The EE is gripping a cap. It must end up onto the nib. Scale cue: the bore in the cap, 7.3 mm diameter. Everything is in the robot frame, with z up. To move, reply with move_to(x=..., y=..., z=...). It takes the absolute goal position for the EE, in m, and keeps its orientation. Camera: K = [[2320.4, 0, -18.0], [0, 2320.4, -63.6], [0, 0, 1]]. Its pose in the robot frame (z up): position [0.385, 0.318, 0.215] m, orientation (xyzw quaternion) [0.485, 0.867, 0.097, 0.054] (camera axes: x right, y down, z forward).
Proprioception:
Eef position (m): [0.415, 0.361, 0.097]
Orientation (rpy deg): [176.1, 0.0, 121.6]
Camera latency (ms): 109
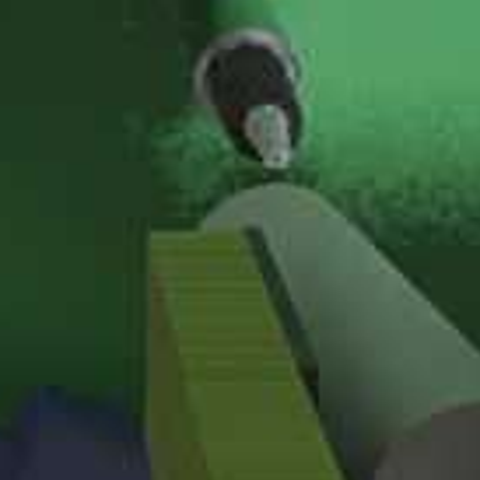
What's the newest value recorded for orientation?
[176.1, 0.0, 121.6]
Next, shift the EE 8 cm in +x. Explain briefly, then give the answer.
Now at [0.415, 0.361, 0.097]
Move by [0.080, 0.000, 0.000]
x: 0.415 + 0.080 = 0.495
y: 0.361 + 0.000 = 0.361
z: 0.097 + 0.000 = 0.097
Answer: move_to(x=0.495, y=0.361, z=0.097)
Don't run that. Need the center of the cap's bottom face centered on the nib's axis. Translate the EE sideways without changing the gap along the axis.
move_to(x=0.413, y=0.364, z=0.097)
